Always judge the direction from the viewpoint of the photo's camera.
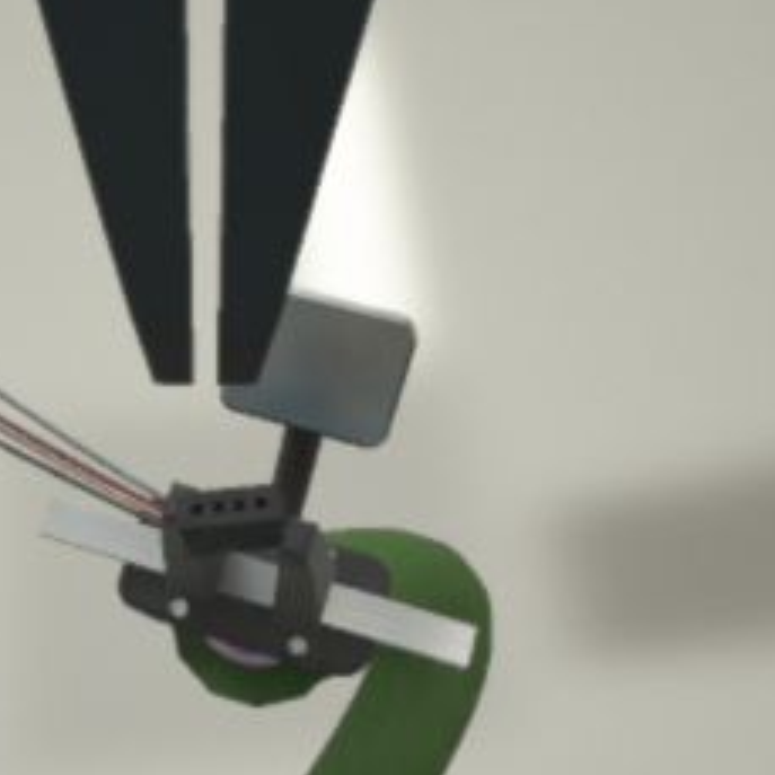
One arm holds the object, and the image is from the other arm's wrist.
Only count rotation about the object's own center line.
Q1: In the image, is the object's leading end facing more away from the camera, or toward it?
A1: toward
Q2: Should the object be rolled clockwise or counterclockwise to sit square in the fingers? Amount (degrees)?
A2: 23° clockwise
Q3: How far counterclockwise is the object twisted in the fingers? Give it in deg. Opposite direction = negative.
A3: +23
